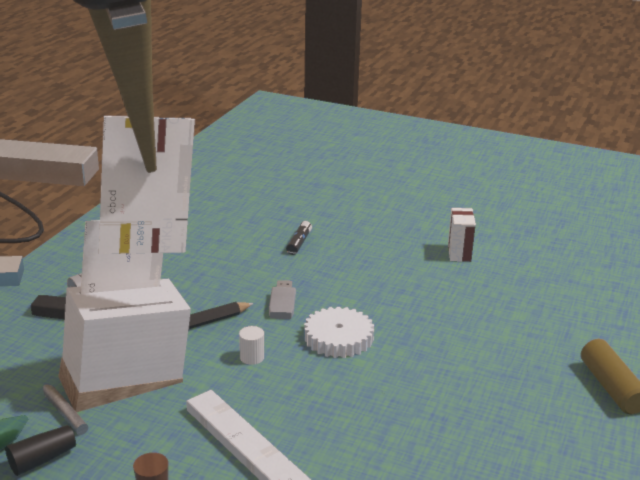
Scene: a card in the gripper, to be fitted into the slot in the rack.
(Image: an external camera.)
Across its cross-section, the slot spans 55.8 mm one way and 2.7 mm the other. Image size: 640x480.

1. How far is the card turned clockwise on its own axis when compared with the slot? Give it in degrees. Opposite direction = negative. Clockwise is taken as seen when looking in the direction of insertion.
8
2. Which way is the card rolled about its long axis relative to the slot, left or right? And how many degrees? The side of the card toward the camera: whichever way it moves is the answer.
Left, 8°
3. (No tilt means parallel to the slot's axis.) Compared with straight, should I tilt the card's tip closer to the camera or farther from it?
Farther from the camera.
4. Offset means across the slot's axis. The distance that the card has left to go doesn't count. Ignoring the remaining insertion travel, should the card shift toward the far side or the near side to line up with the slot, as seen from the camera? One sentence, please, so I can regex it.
It should shift toward the far side.
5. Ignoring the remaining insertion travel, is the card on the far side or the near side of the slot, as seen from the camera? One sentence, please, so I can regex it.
It is on the near side.
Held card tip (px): (142, 253)
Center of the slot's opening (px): (131, 306)
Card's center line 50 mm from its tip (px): (146, 175)
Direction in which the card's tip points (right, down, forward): [-0.11, 0.94, 0.32]
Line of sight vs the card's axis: 70°
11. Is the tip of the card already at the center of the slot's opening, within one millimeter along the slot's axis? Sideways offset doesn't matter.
No
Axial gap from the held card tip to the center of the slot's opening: 43.0 mm
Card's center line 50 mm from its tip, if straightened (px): (149, 179)
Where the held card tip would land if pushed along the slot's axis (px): (136, 312)
